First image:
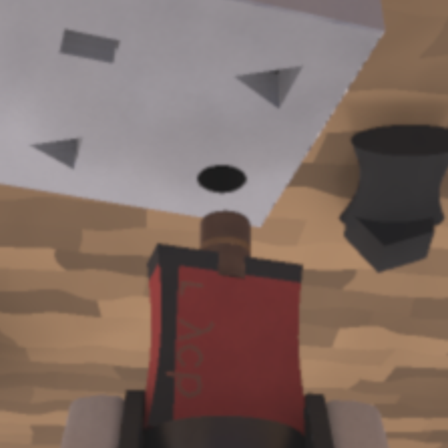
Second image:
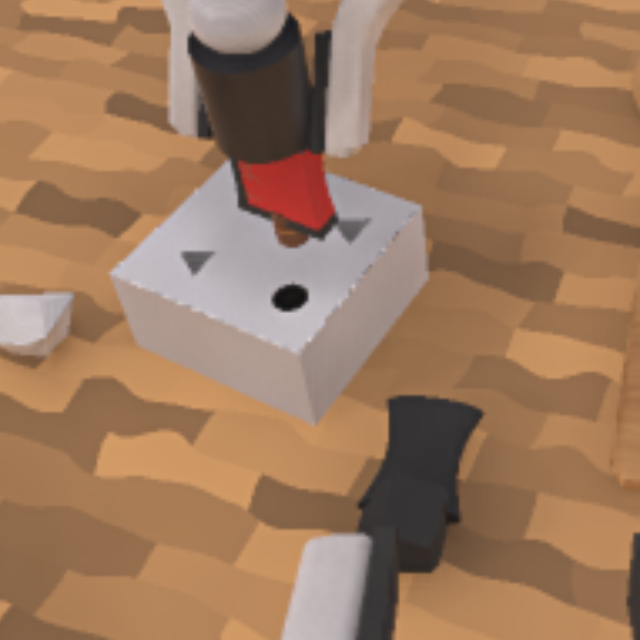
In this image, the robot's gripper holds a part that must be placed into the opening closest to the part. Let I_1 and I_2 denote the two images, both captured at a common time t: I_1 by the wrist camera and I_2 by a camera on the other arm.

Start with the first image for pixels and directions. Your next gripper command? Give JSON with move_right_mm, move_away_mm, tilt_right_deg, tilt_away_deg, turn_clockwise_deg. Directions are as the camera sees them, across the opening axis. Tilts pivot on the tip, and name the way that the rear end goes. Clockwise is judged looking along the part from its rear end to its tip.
{"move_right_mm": -0.5, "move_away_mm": 5.9, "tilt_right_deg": 0, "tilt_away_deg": -3, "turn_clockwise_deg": 0}

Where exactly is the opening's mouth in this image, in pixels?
(221, 179)

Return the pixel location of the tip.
(225, 222)

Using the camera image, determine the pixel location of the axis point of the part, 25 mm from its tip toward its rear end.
(224, 420)

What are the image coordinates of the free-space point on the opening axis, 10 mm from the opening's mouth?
(221, 241)

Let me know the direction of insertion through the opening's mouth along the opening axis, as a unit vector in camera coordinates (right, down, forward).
[0.01, -0.79, 0.61]

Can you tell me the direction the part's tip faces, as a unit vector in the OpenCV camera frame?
[0.01, -0.83, 0.56]

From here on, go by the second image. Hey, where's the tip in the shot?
(294, 235)

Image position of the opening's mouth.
(290, 297)

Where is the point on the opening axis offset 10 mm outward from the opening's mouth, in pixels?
(281, 261)

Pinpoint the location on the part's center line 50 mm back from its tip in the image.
(238, 16)

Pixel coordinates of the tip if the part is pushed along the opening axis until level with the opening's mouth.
(302, 275)

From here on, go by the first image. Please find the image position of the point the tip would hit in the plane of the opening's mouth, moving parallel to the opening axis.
(225, 153)
